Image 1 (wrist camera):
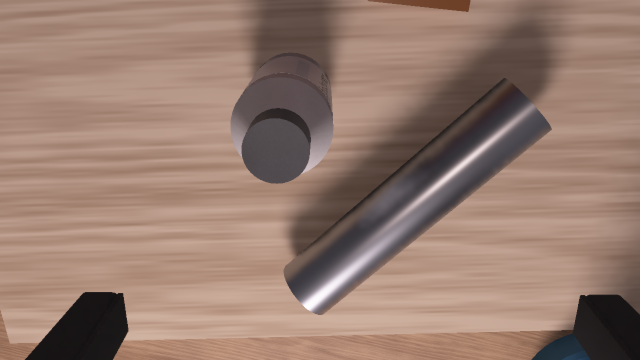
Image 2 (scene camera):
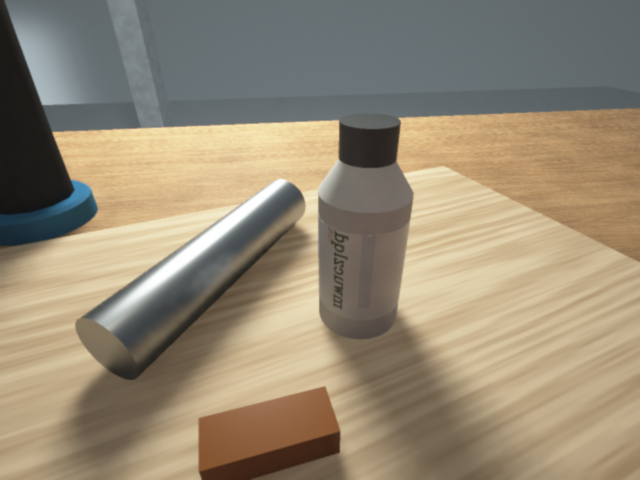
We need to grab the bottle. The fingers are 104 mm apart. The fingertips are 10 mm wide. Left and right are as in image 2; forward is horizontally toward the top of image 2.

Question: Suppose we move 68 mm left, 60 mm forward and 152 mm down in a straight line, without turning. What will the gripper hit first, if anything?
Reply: Nothing
